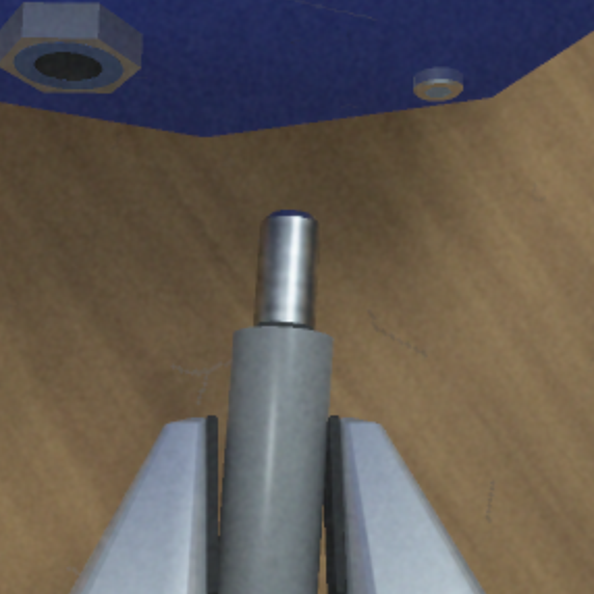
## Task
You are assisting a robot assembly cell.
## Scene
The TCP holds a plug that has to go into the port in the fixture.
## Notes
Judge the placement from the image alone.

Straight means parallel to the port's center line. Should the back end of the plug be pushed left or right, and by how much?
Right, 2°
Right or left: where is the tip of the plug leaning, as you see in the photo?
right
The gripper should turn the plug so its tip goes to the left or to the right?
So the tip goes to the left.
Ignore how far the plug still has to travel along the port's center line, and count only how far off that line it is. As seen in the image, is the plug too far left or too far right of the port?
Too far right
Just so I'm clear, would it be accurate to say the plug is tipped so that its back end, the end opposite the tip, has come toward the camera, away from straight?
No
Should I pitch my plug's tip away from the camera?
Yes.
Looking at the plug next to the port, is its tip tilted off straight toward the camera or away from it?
Its tip is tilted off toward the camera.
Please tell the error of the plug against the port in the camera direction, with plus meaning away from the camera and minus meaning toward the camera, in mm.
-2.1 mm
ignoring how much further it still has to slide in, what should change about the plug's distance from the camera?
make it farther
